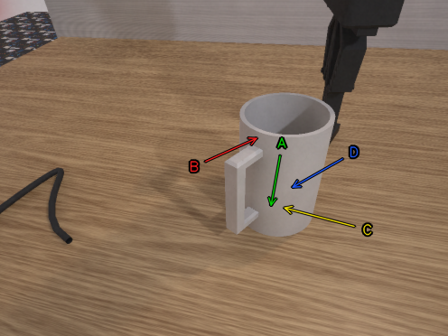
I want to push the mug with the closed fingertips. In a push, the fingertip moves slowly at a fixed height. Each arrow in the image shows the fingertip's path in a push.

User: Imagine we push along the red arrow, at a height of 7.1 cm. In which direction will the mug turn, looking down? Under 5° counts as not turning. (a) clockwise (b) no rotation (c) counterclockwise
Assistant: a
